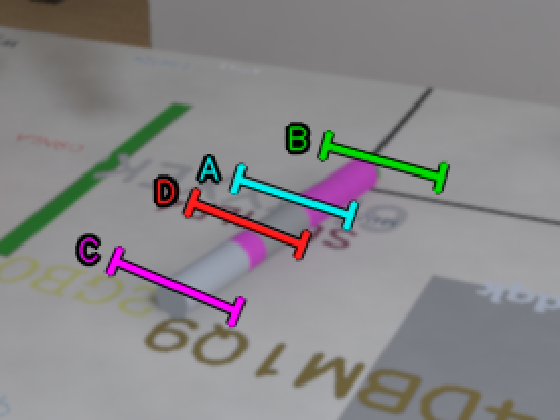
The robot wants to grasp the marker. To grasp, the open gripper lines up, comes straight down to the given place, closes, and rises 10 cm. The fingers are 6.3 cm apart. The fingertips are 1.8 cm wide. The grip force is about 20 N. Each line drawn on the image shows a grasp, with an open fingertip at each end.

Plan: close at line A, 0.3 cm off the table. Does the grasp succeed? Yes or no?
Yes
